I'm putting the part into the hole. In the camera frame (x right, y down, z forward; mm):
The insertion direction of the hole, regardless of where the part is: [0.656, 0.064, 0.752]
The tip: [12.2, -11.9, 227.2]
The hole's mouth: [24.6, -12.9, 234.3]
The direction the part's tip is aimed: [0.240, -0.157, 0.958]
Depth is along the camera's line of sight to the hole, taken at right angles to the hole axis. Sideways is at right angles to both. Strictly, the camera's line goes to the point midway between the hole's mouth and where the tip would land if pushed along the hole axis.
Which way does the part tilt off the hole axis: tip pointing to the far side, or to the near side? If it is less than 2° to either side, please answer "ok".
far side
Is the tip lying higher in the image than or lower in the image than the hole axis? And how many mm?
lower, 2.6 mm
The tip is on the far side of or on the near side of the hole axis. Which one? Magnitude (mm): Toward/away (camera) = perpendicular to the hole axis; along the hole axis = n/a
far side, 4.2 mm
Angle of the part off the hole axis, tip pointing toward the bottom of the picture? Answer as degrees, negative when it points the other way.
-8
